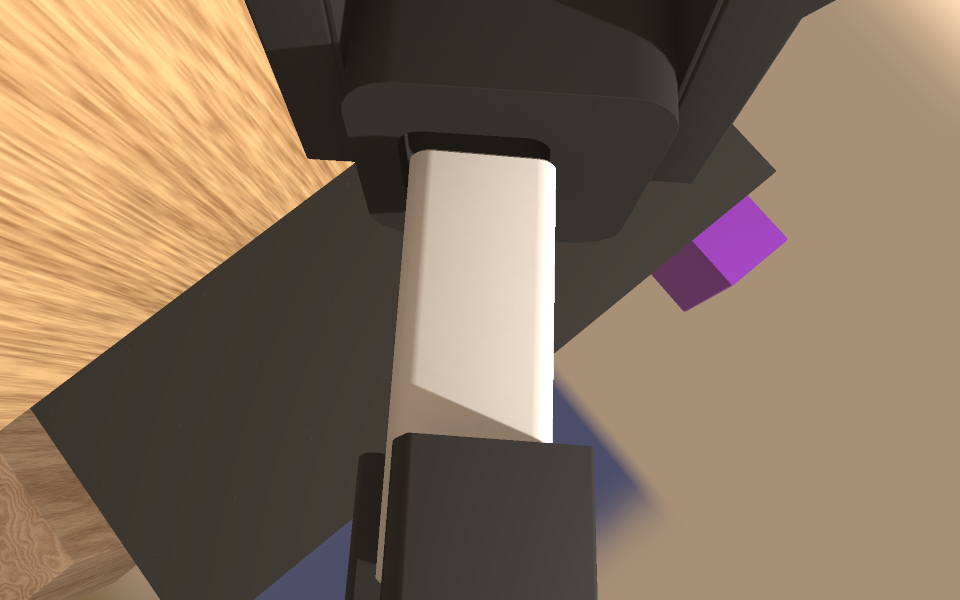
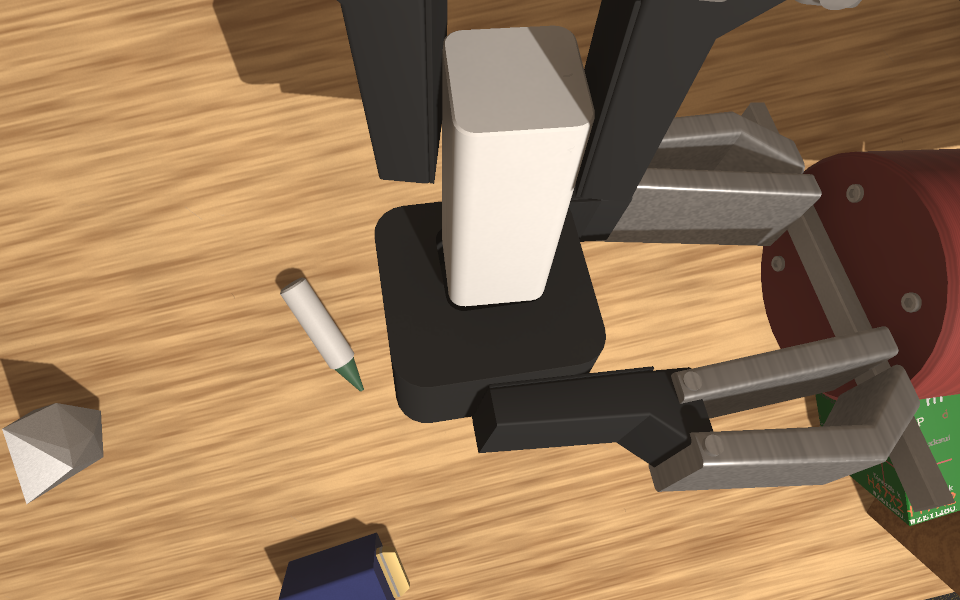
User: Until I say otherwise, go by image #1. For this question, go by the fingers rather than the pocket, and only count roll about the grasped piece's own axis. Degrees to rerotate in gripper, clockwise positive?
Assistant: +11°

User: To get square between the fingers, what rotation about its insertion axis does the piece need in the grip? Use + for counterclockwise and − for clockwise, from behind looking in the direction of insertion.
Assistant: -11°

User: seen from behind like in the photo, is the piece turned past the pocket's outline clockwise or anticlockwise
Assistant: clockwise

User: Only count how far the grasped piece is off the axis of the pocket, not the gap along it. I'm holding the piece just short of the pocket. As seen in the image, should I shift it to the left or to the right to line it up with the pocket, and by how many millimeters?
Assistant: To the left, 1.1 mm
